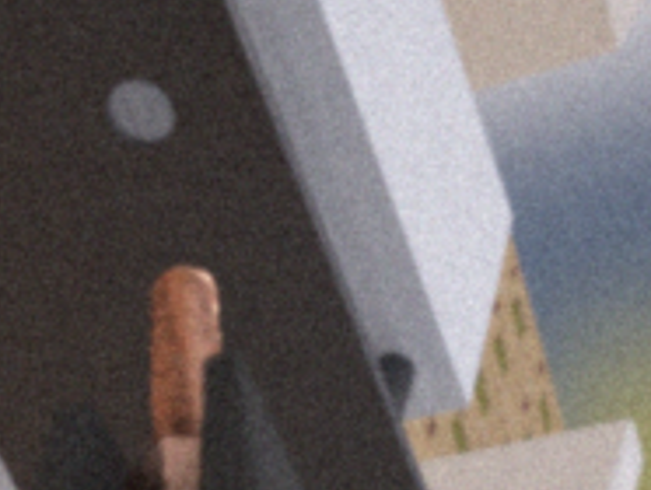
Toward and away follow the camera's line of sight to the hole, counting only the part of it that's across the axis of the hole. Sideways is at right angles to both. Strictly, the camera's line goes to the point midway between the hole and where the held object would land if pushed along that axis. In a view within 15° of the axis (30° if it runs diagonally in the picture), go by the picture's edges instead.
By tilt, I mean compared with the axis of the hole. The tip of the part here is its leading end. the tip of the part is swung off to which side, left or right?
left
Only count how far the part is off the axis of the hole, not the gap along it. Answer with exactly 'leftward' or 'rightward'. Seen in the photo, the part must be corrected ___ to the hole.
leftward
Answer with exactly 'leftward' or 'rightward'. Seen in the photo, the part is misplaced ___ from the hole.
rightward
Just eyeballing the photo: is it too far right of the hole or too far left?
It's too far right.
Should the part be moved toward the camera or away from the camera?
toward the camera
